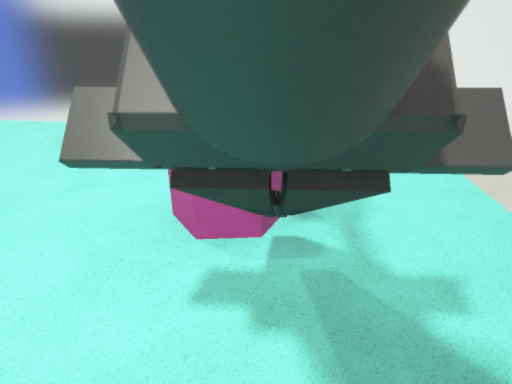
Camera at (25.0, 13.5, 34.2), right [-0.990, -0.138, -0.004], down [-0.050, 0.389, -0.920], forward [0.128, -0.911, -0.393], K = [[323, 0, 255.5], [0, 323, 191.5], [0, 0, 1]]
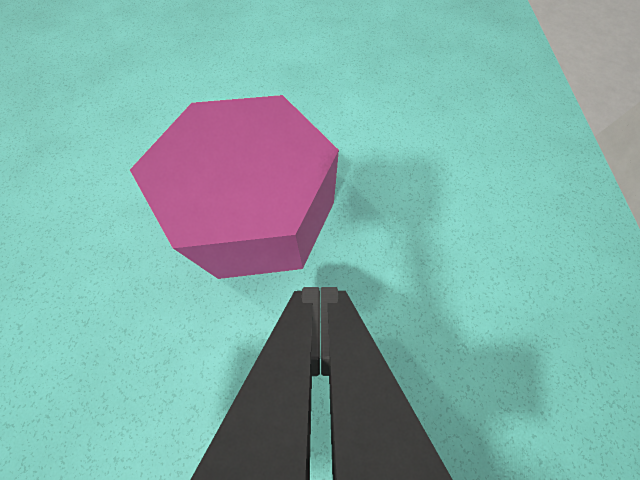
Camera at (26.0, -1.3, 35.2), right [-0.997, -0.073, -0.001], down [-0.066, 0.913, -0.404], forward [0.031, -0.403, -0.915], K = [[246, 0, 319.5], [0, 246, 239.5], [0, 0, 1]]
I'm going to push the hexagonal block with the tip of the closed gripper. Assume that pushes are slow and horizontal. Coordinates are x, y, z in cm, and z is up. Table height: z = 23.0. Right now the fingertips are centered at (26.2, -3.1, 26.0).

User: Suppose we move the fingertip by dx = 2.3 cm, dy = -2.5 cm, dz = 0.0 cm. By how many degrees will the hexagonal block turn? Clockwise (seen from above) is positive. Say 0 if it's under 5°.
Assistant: 0

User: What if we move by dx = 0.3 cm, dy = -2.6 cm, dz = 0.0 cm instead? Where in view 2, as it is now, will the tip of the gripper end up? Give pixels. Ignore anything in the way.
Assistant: (317, 232)

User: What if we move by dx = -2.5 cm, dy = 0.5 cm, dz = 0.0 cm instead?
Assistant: (387, 312)

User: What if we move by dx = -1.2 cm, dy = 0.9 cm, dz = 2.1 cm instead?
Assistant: (360, 313)
